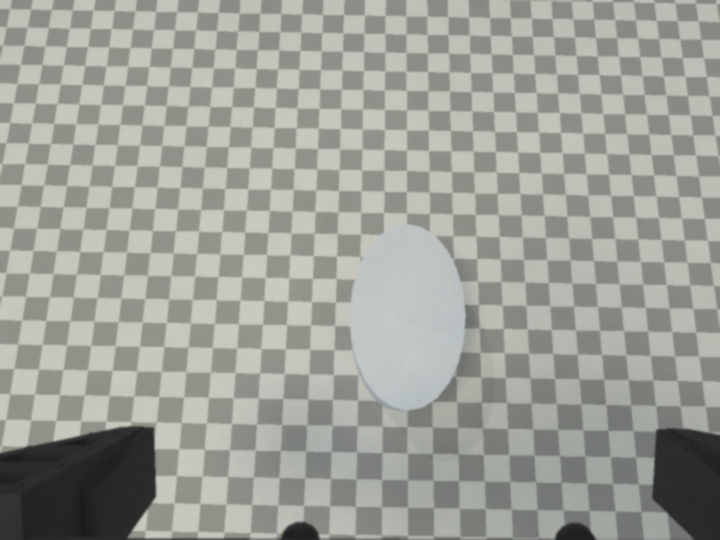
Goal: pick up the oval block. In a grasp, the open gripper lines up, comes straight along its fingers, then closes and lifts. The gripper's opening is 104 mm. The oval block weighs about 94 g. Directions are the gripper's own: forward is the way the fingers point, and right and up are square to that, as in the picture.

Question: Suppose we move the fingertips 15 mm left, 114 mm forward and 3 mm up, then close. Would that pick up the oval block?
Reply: Yes
